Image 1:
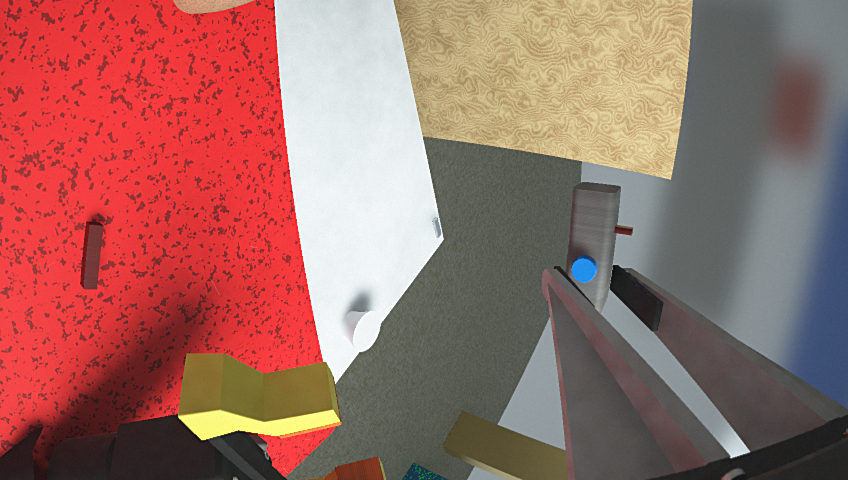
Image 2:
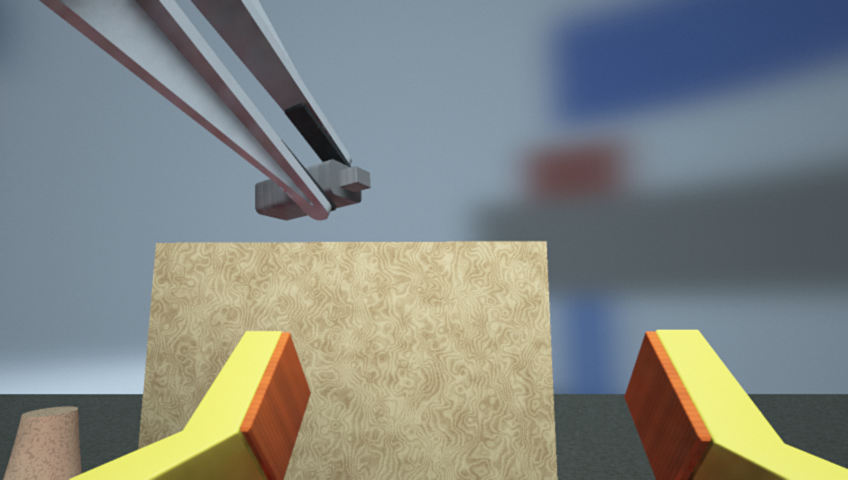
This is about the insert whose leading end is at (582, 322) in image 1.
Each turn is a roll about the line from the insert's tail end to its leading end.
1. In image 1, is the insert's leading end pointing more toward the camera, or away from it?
Away

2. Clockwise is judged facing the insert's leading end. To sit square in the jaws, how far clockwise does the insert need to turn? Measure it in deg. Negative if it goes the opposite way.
32.0
